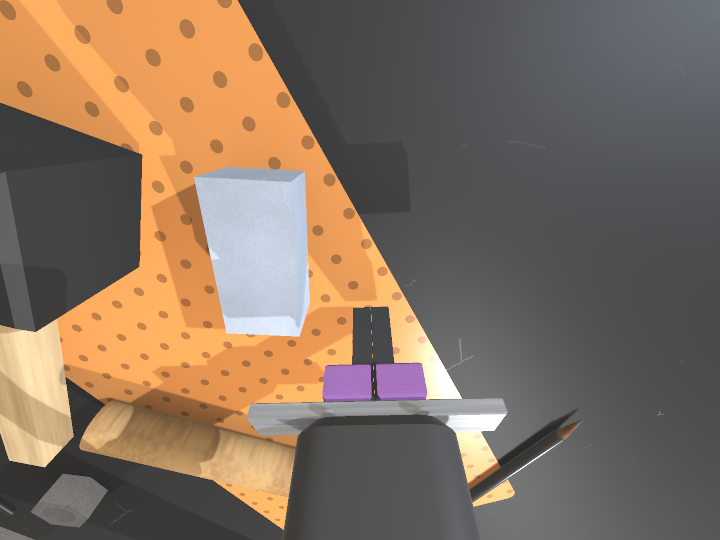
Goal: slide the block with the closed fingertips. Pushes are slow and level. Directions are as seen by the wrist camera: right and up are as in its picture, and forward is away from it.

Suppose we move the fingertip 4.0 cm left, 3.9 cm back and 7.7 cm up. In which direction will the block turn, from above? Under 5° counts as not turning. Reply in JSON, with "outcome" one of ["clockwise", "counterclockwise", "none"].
{"outcome": "counterclockwise"}

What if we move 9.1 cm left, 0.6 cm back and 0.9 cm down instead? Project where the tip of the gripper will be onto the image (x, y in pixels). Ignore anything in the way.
(192, 337)
